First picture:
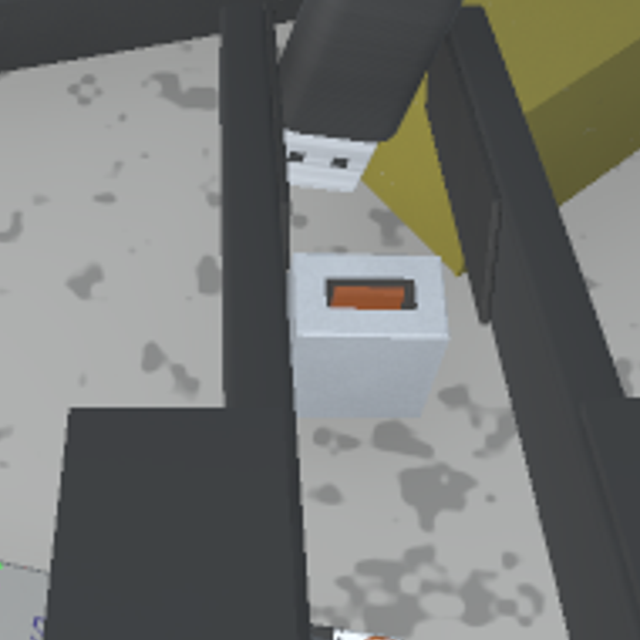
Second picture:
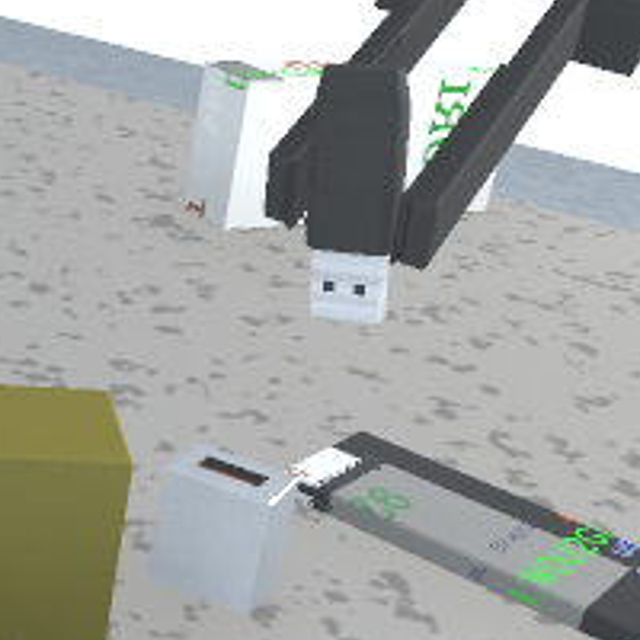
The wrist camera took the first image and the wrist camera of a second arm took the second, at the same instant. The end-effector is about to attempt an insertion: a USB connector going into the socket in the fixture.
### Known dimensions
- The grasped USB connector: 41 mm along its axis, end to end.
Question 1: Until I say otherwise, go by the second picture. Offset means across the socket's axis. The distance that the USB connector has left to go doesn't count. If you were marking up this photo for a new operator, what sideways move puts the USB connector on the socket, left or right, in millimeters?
Left, 13.8 mm
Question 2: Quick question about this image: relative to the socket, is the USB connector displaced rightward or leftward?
It's displaced rightward.
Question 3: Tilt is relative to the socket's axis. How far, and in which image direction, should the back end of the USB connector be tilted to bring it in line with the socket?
8° to the right
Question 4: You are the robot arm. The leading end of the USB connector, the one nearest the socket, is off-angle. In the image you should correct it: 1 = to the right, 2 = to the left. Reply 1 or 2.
2
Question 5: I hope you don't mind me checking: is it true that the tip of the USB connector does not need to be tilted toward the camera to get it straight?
Yes
